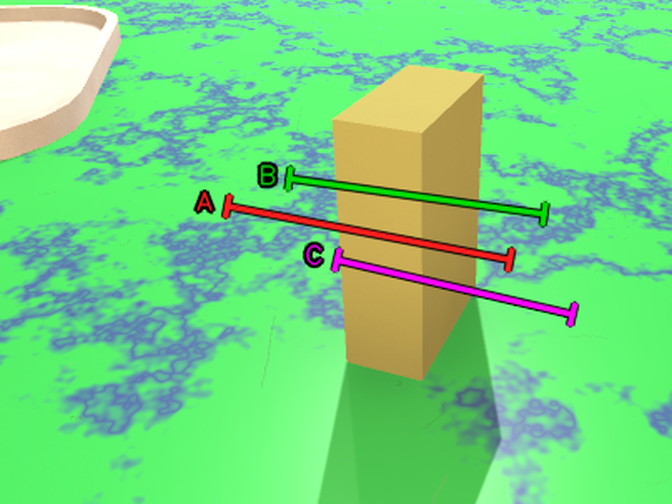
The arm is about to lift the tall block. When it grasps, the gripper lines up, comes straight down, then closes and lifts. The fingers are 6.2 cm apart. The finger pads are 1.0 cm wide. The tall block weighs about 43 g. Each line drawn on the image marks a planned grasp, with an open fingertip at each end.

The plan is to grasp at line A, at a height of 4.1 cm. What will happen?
The fingers miss it, and close on air.
